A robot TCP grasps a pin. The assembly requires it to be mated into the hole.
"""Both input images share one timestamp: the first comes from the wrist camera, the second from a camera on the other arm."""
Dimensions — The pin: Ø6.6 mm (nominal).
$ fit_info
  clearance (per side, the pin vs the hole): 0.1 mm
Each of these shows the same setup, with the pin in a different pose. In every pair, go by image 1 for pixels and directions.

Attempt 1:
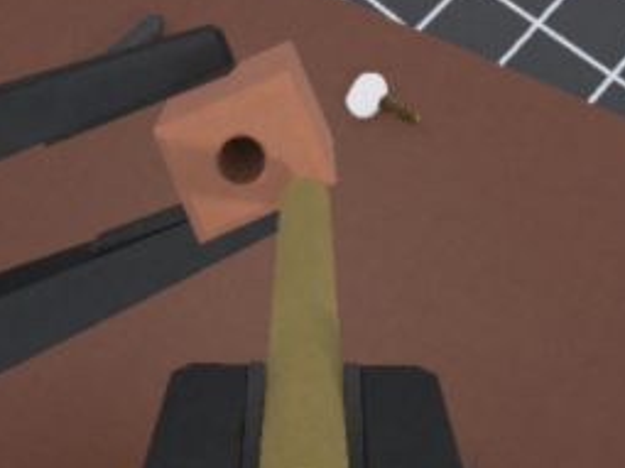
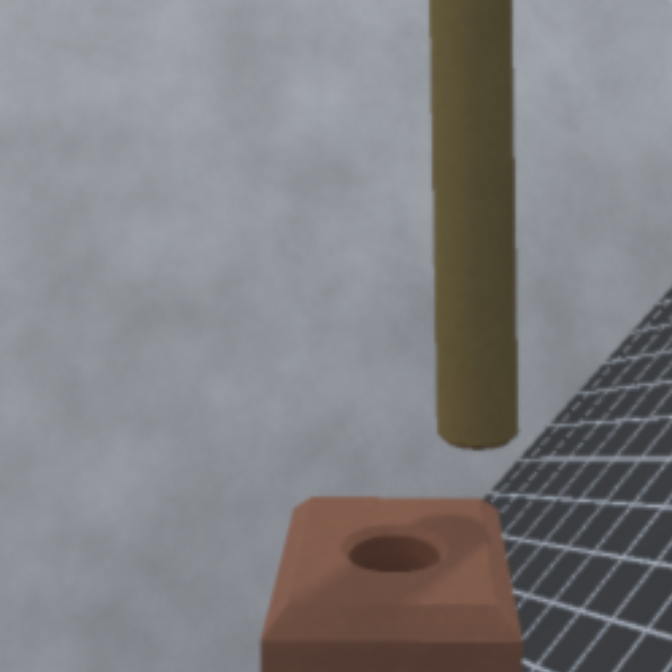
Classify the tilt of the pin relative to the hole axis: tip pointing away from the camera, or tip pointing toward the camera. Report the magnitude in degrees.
away, 1 deg
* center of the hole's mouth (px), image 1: (241, 161)
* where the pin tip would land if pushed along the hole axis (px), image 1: (304, 186)

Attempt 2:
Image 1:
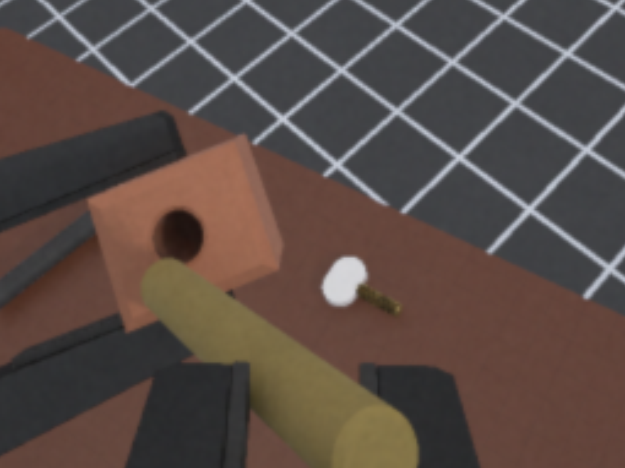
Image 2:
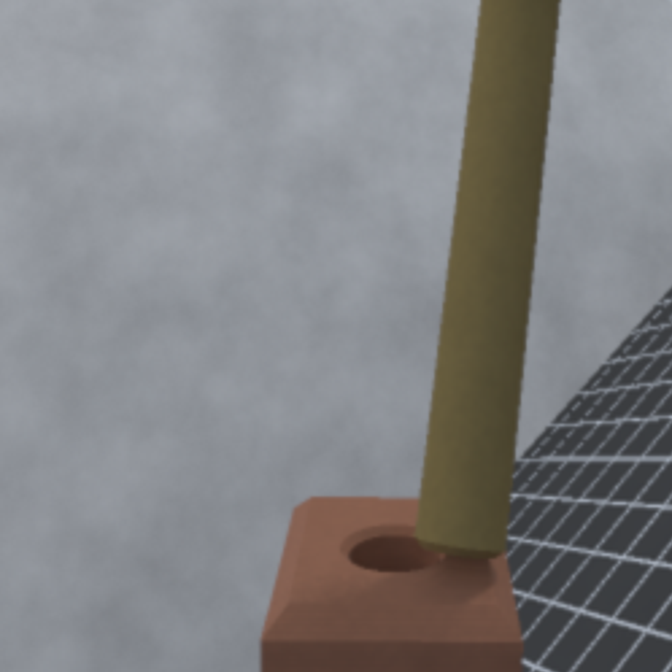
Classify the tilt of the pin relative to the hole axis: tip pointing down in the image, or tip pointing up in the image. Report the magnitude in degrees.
0 deg
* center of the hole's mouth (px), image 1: (177, 238)
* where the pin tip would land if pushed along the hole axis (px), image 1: (166, 283)
